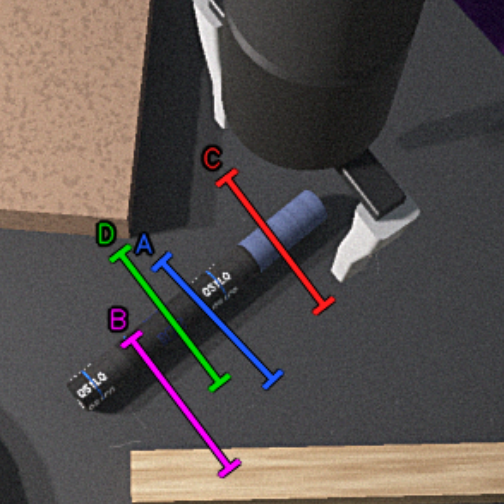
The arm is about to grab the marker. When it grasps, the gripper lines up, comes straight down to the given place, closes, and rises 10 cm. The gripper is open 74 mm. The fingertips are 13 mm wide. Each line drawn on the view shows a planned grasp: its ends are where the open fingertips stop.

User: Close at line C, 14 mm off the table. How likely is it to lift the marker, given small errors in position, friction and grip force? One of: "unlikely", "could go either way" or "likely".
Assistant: unlikely
